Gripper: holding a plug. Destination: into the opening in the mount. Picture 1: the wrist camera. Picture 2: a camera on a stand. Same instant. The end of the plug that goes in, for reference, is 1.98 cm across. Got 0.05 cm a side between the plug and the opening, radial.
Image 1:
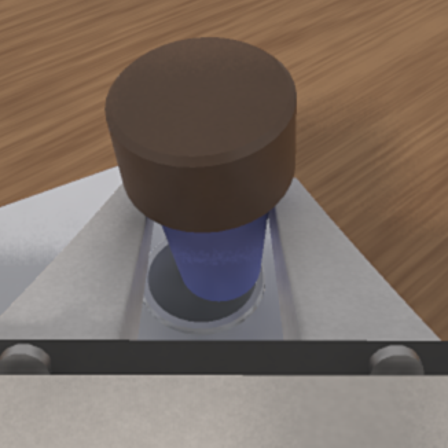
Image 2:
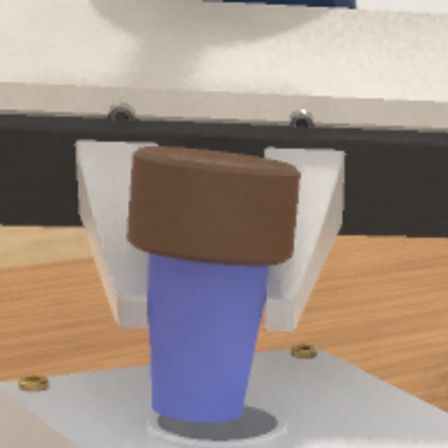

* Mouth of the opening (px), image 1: (202, 275)
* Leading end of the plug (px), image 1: (220, 265)
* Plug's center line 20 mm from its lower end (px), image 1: (212, 198)
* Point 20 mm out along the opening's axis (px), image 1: (199, 202)
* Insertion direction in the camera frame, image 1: [0.00, 0.78, 0.63]
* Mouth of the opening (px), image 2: (217, 421)
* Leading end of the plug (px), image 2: (197, 410)
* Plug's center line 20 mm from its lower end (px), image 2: (206, 298)
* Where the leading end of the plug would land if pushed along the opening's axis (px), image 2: (197, 422)
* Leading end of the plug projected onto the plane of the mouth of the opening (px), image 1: (220, 272)
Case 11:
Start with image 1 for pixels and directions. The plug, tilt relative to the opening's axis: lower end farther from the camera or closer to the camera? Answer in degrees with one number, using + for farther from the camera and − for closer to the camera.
4
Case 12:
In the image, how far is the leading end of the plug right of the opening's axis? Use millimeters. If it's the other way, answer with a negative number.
3.5
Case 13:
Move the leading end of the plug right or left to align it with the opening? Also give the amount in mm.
3.5 mm left
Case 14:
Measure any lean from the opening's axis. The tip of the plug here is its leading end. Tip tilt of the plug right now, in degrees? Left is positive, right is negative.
-4°
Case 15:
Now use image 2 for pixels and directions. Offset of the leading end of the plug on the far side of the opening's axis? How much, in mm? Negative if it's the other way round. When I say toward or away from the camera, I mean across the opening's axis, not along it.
-0.6
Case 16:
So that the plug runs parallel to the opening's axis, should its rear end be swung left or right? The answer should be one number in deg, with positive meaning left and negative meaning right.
4
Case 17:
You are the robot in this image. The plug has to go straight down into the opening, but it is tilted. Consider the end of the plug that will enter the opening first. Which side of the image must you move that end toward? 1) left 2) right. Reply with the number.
2
